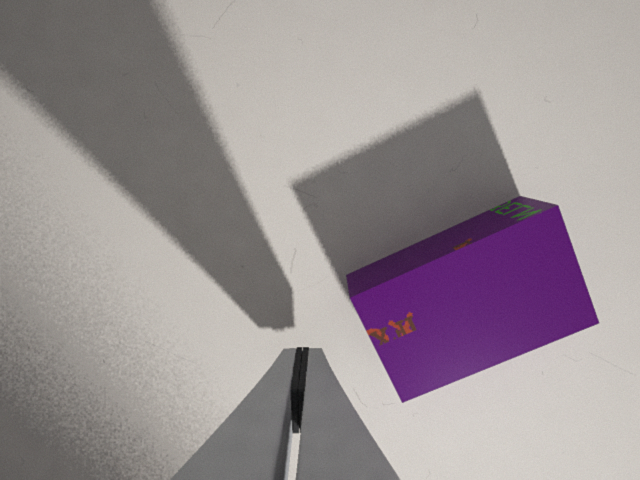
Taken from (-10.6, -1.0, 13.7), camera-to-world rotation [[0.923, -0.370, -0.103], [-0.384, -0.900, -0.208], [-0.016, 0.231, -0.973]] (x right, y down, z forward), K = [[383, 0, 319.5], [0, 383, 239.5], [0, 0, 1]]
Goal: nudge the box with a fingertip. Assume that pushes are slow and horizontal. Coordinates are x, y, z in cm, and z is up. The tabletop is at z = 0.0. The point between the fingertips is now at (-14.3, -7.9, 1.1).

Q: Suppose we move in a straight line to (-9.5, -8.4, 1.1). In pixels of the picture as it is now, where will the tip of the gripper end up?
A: (432, 333)

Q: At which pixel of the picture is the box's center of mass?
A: (462, 297)

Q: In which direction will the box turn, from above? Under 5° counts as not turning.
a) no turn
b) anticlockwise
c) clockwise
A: b
